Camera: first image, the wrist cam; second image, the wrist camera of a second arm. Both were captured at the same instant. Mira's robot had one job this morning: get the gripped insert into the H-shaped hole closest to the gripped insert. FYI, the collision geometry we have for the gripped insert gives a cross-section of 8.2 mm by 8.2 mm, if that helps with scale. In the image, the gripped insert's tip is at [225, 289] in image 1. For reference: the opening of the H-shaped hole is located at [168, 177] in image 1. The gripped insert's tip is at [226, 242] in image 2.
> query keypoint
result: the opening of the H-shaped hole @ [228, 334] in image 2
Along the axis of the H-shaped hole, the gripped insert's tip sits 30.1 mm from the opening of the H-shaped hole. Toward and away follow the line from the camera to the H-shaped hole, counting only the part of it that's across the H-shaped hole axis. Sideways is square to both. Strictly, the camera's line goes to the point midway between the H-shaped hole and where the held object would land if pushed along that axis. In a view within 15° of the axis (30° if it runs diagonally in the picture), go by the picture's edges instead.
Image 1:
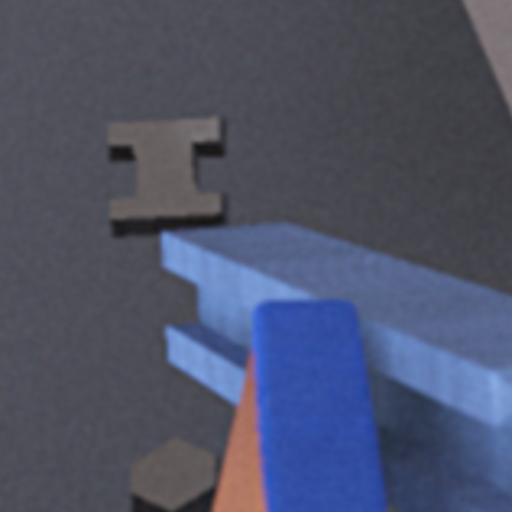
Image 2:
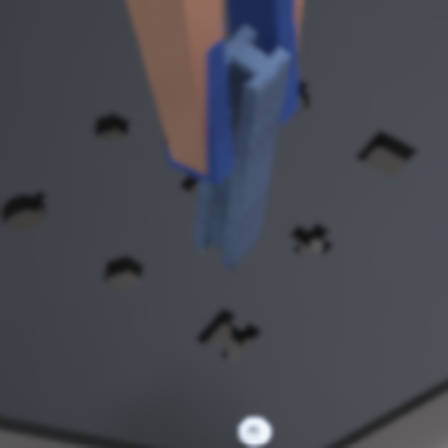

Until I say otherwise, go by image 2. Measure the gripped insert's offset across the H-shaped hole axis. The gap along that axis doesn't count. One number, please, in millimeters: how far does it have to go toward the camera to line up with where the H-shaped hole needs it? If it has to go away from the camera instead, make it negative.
-1 mm
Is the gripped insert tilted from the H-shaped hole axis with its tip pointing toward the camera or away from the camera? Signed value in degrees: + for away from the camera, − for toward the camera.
12
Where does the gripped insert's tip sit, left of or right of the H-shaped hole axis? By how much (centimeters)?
0.0 cm
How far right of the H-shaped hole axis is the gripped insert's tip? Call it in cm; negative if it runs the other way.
0.0
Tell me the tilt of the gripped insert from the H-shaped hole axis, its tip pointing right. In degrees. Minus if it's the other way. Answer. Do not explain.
-4
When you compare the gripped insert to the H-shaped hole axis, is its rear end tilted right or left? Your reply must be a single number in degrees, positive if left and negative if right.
-4
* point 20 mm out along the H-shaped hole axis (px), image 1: [196, 251]
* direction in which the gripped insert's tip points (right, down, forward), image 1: [-0.23, 0.04, 0.97]
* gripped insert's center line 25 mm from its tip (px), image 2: [234, 176]
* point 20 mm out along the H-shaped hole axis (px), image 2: [227, 272]
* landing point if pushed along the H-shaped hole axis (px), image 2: [227, 338]
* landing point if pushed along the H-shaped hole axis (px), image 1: [178, 173]
